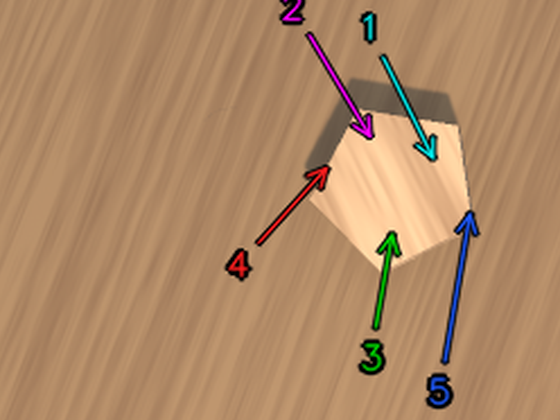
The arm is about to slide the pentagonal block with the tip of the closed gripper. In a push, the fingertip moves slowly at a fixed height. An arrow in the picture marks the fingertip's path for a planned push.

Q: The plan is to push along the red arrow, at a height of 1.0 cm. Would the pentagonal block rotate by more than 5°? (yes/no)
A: yes
